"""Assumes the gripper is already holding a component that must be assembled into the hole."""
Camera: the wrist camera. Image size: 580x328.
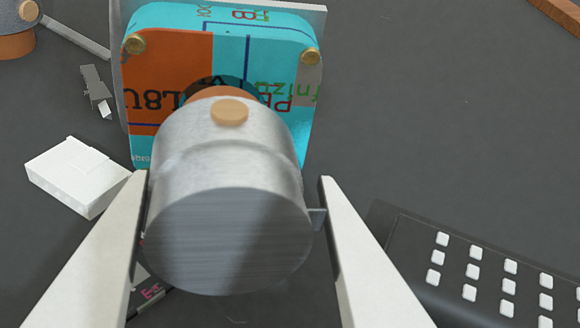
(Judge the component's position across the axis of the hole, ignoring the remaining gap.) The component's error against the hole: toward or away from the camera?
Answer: Toward

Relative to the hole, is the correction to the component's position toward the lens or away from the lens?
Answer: Away from the lens

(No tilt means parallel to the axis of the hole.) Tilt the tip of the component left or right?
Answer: Right

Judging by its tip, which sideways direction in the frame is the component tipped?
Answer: Left

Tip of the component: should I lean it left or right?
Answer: Right.

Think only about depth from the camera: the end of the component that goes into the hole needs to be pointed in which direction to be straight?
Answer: Toward the camera

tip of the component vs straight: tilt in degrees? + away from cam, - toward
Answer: +2°
